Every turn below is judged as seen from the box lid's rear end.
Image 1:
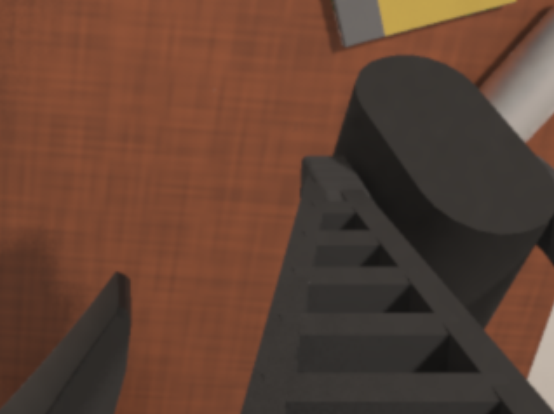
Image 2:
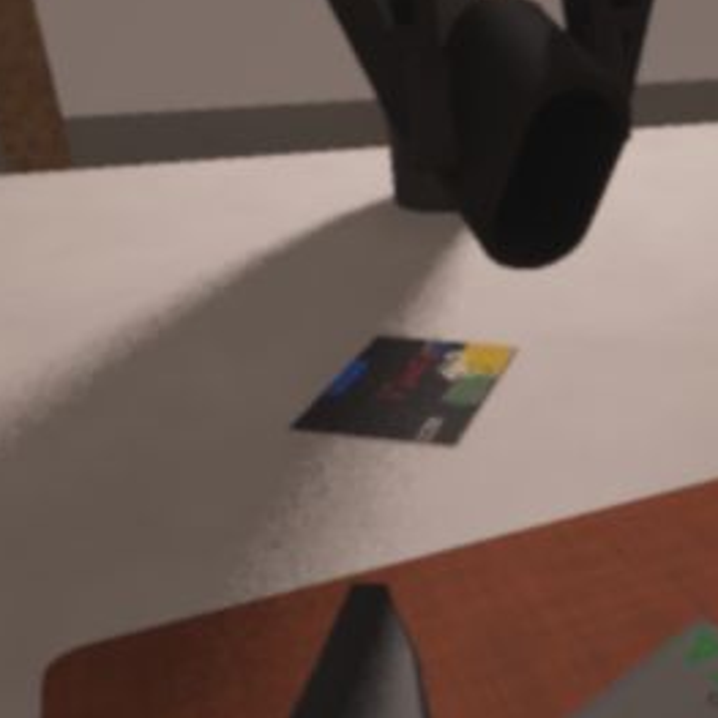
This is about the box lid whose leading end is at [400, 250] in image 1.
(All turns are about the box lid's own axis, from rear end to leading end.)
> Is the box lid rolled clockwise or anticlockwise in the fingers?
Anticlockwise
